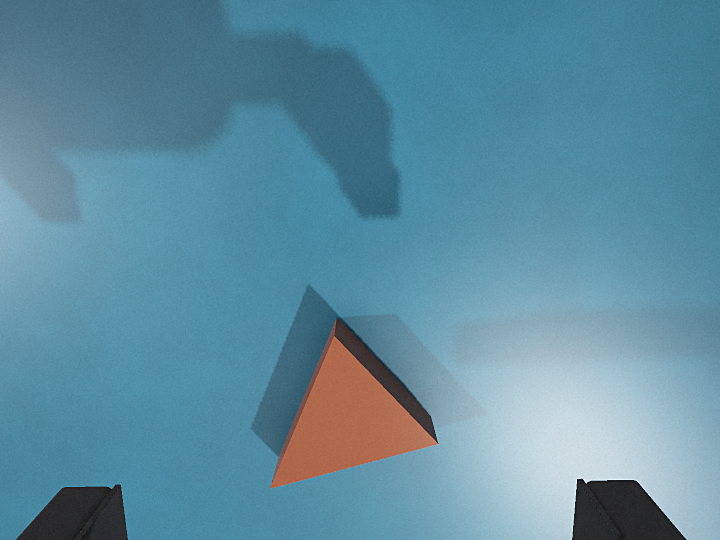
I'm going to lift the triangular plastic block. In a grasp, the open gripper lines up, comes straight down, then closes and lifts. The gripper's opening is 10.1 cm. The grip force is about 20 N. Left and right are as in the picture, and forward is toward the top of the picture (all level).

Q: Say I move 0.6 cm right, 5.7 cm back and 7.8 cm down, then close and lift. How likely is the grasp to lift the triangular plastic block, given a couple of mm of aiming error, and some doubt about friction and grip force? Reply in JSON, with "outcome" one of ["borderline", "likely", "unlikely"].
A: {"outcome": "unlikely"}

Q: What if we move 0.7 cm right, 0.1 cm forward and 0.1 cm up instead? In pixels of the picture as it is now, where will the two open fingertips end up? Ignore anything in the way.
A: [155, 514] and [606, 509]
